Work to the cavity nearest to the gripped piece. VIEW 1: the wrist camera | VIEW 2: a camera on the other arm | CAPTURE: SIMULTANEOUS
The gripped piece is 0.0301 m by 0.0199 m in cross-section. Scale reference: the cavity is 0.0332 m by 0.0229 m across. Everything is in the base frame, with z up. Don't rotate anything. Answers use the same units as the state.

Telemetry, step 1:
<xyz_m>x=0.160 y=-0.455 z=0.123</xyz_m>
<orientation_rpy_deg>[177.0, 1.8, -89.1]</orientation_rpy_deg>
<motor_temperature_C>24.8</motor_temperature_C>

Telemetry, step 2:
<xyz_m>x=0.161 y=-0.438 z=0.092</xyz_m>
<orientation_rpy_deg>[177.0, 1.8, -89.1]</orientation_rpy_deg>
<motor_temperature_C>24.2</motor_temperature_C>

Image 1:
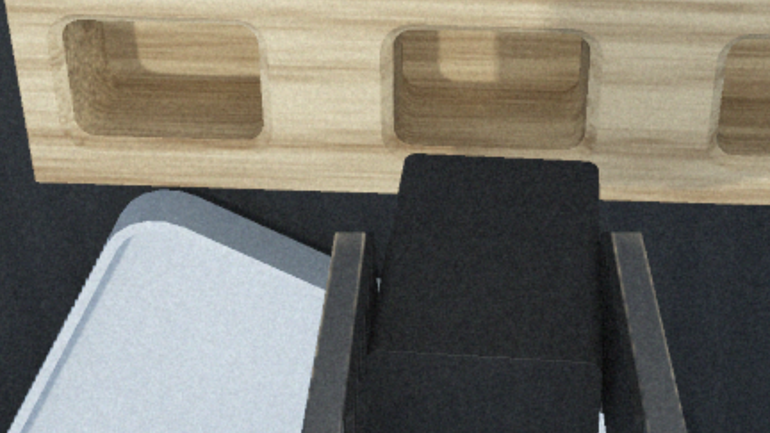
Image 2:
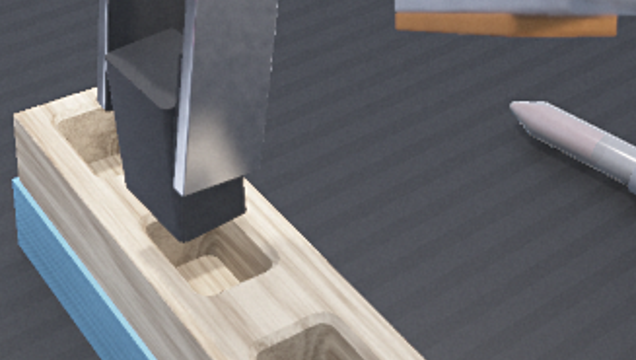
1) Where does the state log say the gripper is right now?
x=0.161 y=-0.438 z=0.092

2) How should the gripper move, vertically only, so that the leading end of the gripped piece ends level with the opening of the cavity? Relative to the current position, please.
x=0.000 y=0.000 z=-0.020

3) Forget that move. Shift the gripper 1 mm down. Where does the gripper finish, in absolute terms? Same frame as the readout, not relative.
x=0.161 y=-0.438 z=0.091
